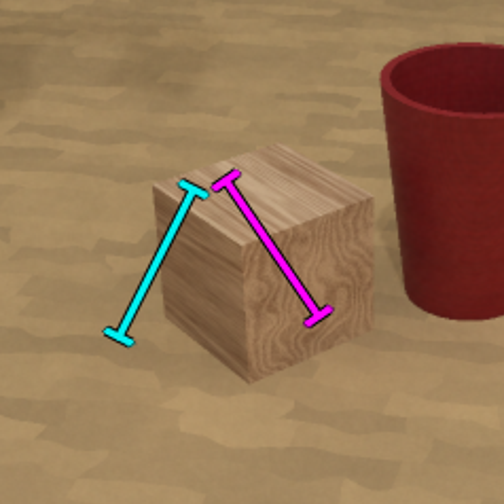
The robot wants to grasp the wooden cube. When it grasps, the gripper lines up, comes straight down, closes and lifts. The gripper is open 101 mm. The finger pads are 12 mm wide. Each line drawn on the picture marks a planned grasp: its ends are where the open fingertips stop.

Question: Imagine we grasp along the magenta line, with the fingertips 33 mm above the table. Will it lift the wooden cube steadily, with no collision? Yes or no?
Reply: Yes
